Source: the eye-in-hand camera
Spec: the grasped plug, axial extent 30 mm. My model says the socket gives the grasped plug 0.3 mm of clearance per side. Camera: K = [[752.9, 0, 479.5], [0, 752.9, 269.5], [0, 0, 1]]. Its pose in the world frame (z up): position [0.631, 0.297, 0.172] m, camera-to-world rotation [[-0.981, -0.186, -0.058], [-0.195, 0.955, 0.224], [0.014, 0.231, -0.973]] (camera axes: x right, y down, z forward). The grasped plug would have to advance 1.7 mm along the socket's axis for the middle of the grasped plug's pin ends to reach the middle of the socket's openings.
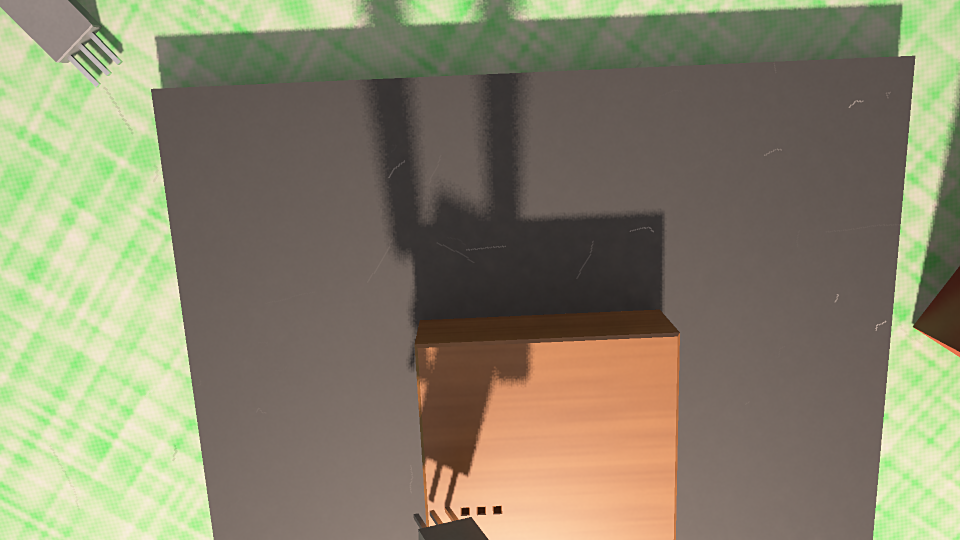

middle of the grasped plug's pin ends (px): (431, 512)
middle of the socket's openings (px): (481, 510)
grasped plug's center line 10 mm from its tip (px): (447, 536)
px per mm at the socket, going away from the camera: 4.2
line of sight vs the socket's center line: 31 degrees
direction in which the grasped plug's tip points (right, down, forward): [-0.38, -0.19, 0.90]
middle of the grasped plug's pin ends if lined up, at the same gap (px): (481, 515)
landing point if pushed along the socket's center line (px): (432, 508)
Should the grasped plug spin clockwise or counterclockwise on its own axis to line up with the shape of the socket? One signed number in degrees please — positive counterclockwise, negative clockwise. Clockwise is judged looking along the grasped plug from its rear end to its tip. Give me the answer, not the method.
2
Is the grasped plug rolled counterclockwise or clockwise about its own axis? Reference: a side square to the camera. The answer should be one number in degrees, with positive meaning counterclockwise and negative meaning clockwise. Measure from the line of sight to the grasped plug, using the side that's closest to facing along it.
-28
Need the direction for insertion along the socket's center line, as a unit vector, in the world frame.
[0.00, 0.00, -1.00]
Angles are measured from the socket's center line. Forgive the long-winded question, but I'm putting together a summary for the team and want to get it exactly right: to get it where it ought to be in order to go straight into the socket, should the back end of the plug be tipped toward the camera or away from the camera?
Away
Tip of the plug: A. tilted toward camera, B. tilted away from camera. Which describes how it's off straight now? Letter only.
B
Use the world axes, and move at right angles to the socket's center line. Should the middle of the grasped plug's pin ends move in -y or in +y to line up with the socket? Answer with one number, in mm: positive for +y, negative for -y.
-1
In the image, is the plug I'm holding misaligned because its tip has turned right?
No
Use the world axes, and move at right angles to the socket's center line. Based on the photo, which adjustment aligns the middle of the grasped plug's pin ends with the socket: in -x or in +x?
-x
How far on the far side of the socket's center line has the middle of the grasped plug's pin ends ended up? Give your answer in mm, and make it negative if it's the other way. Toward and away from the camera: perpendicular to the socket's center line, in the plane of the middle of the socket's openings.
0
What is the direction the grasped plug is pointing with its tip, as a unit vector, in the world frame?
[0.36, 0.09, -0.93]
